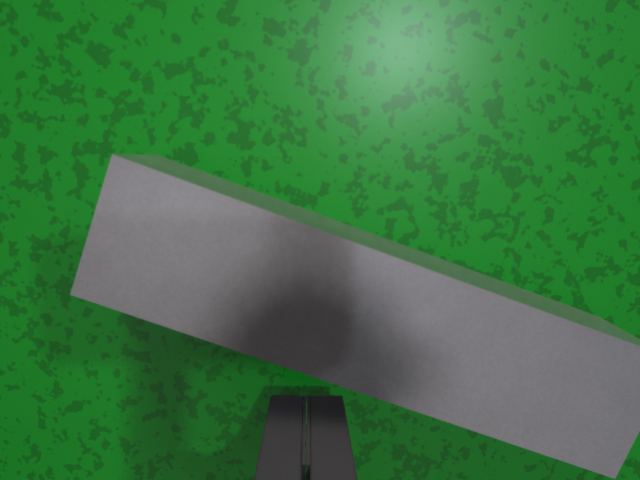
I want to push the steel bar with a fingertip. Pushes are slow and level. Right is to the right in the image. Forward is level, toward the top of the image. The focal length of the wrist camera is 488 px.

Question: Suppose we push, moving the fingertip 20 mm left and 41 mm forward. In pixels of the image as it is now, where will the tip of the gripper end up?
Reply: (228, 264)

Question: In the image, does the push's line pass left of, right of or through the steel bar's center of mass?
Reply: Left of it

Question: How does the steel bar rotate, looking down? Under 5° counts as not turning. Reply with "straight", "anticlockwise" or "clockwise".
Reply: clockwise

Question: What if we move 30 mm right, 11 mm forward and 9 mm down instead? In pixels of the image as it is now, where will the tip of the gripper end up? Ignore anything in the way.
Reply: (413, 359)
